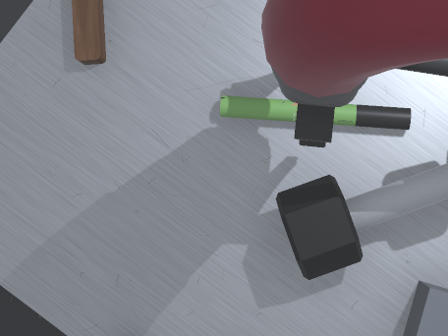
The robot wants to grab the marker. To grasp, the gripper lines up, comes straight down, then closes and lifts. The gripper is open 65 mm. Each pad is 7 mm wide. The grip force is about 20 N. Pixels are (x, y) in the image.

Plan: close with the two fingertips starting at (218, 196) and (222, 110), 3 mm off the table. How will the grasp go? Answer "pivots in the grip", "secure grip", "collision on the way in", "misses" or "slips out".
collision on the way in
